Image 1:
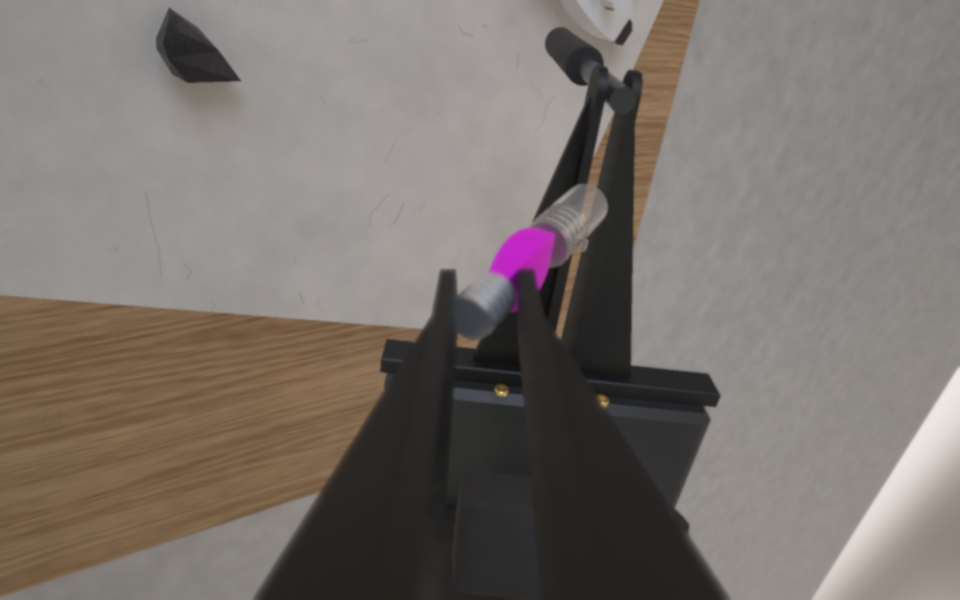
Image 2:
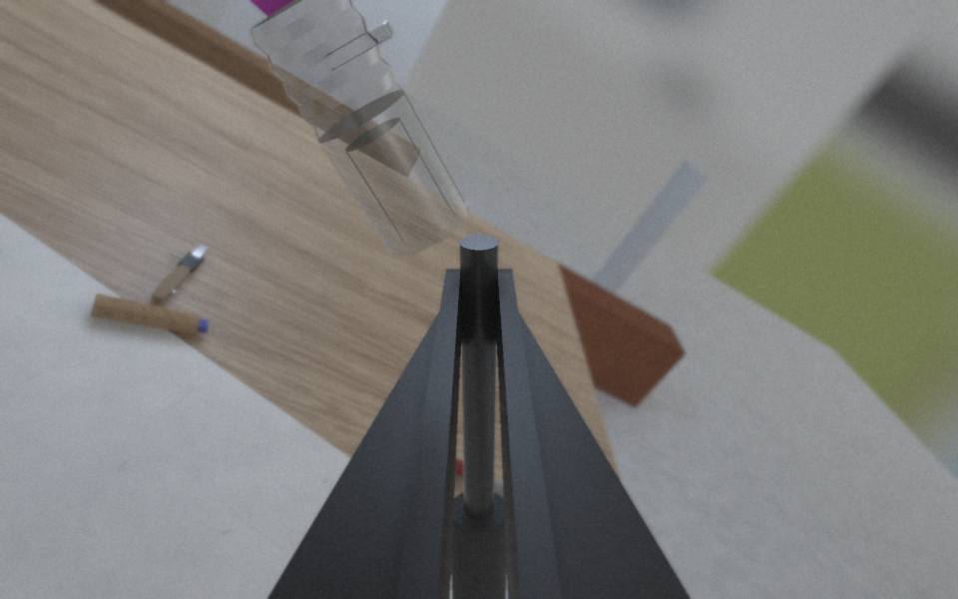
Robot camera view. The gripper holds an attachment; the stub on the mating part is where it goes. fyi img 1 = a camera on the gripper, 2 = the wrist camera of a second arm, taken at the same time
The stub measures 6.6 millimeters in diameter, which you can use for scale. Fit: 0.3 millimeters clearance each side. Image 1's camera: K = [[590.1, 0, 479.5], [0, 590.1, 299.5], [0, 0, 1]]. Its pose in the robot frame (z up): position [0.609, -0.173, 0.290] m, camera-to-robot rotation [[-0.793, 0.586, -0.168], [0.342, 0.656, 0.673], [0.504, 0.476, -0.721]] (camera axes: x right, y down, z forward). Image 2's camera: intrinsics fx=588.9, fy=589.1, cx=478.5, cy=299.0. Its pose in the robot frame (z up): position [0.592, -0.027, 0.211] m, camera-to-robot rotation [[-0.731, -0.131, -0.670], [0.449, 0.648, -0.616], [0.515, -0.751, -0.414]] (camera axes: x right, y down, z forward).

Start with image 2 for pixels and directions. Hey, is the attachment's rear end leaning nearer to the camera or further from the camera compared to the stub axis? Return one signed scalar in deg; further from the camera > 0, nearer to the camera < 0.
-3
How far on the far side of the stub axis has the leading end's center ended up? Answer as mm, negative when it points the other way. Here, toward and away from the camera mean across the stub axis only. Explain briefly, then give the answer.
Image 2: leading end at (429, 229), stub at (479, 242)
Image 1: leading end at (586, 205), stub at (622, 100)
Let g be the gap along the axis, d the offset away from image 2's camera, and s the offset to the right in image 2
s ≈ -7.0 mm
In image 2 it looks 1.6 mm out along the axis: 0.92 g + 0.39 d + 0.01 s = 1.6
In image 1 it looks 23.8 mm across the axis (down is positive): -0.83 d - 0.55 s = 23.8
Solving: g = 12.0 mm, d = -24.0 mm
Final answer: -24.0
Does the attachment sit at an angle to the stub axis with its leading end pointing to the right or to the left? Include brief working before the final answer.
Leading end at (429, 229)
20 mm back along its center line: (338, 77)
If it were straight, that would be at (422, 54)
The difference has a component of 84.5 px to the left
At about 9.38 px/mm, that's 84.5 / 9.38 = 9.0 mm
Its rear end leans asin(9.0 / 20) = 27° that way, so its leading end points to the right
Final answer: right
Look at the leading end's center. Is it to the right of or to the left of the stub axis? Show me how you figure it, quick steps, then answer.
Leading end at (429, 229), stub at (479, 242)
Gap along the axis ≈ 12.0 mm
Pushed straight on, it lands at (433, 313)
Its miss has a component of 46.4 px to the left
Scale that way ≈ 6.62 px/mm
Offset = 46.4 / 6.62 = 7.0 mm
Final answer: left
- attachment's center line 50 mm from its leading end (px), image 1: (500, 288)
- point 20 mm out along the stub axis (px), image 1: (641, 117)
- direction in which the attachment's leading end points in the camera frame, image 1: [0.46, -0.44, 0.77]
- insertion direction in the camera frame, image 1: [0.01, -0.48, 0.88]
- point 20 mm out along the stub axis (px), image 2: (479, 121)
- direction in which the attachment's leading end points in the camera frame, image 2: [0.45, 0.75, 0.48]
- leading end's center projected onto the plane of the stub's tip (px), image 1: (579, 190)
